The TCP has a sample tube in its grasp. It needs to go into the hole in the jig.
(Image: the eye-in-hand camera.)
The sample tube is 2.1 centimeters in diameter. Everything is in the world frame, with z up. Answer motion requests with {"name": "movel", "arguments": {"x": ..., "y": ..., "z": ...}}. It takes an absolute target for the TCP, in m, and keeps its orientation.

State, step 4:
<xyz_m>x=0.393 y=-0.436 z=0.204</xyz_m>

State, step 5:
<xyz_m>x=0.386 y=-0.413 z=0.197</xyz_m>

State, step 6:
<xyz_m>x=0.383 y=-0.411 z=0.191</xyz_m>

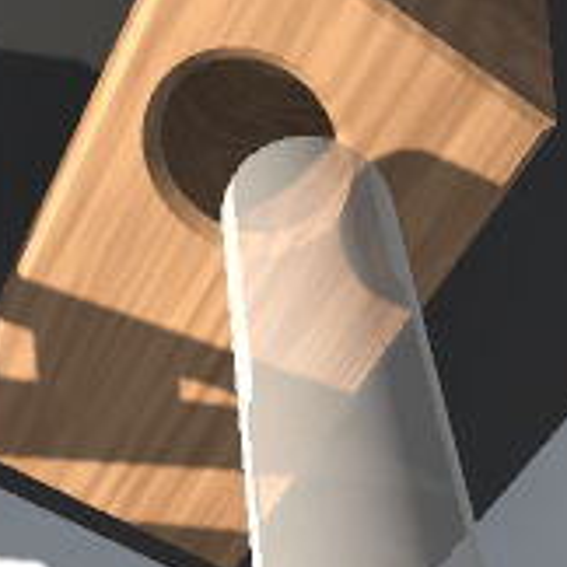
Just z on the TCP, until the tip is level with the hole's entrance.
{"name": "movel", "arguments": {"x": 0.383, "y": -0.411, "z": 0.182}}

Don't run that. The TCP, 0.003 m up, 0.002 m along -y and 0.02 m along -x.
{"name": "movel", "arguments": {"x": 0.363, "y": -0.413, "z": 0.194}}
